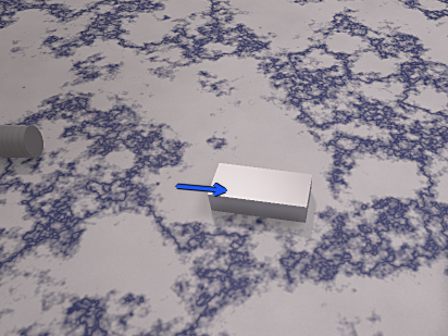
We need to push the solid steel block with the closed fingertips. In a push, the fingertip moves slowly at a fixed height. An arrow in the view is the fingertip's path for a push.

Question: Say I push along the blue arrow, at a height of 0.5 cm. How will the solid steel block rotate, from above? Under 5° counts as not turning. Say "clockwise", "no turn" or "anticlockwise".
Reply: no turn
